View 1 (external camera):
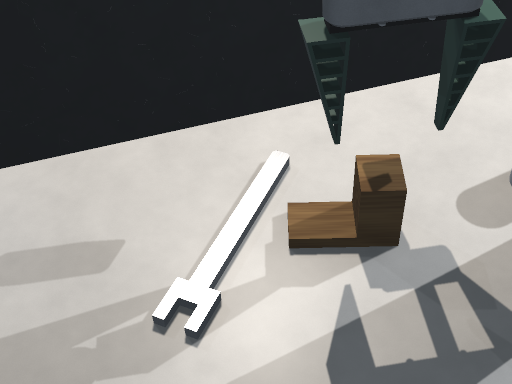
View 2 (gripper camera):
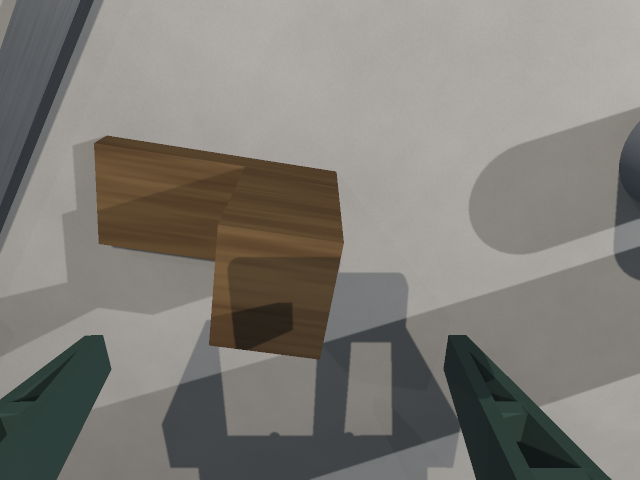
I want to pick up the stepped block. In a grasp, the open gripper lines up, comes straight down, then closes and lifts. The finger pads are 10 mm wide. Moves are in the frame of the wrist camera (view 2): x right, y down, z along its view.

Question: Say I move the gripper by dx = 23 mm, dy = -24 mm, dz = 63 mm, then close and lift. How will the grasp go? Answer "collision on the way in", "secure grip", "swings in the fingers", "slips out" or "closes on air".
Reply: collision on the way in
